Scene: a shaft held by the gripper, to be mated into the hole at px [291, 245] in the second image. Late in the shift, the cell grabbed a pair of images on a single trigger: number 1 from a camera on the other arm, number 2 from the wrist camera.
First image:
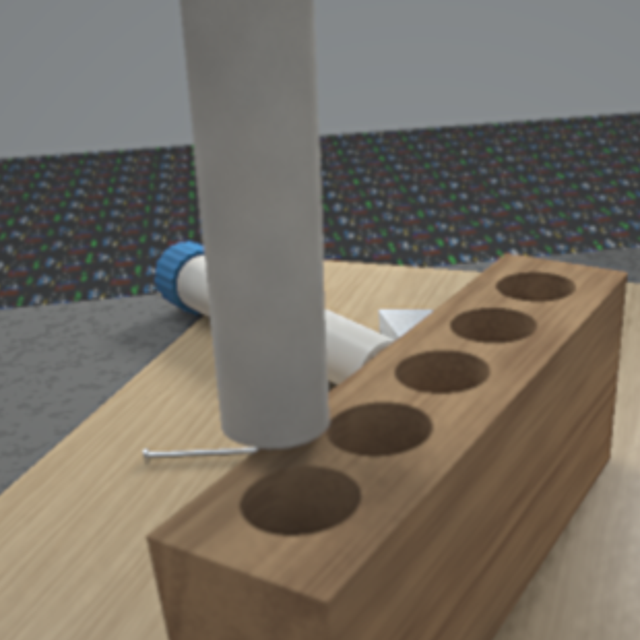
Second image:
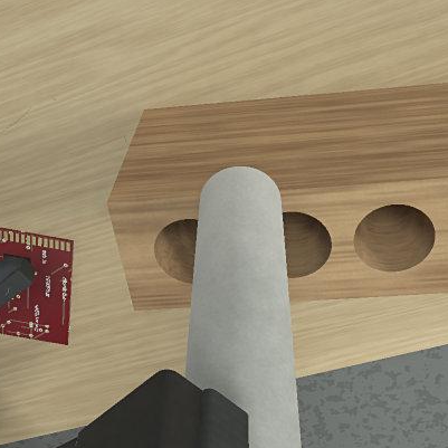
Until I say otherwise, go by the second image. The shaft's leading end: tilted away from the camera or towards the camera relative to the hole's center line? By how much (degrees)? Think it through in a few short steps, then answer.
If it were straight, the shaft would be seen about 30° from end-on
It's seen about 30° from end-on
Its tail end leans 30 - 30 = 0°
Answer: 0°
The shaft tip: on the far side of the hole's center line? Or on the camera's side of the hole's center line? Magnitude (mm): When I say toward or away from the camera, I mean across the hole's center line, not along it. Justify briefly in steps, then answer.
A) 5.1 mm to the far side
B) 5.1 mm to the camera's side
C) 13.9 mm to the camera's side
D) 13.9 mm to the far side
The second image: leading end at [240, 202], hole at [291, 245]
The first image: leading end at [275, 422], hole at [379, 427]
Let g be the gap along the axis, d the offset away from the second image's camera, and s the offset to the right in the second image
s ≈ -13.6 mm
In the second image it looks -10.4 mm out along the axis: 0.55 g + 0.83 d + 0.05 s = -10.4
In the first image it looks 2.1 mm out along the axis: 0.86 g - 0.33 d + 0.39 s = 2.1
Solving: g = 3.3 mm, d = -13.9 mm
Answer: C
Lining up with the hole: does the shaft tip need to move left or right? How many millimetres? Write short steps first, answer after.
Leading end at [240, 202], hole at [291, 245]
Gap along the axis ≈ 3.2 mm
Pushed straight in, it lands at [241, 196]
Its miss has a component of 53.8 px left
Scale that way ≈ 3.95 px/mm
Offset = 53.8 / 3.95 = 13.6 mm
Answer: right, 13.6 mm
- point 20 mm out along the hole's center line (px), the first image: [374, 331]
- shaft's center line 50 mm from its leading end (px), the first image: [257, 147]
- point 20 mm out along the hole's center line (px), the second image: [291, 292]
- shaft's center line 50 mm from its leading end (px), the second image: [240, 334]
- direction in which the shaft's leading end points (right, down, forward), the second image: [0.00, -0.61, 0.79]
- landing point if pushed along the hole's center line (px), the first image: [277, 437]
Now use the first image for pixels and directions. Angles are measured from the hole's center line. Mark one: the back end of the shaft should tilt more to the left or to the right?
left
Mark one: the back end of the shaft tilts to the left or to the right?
right
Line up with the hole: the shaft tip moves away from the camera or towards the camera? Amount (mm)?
away, 0.1 mm
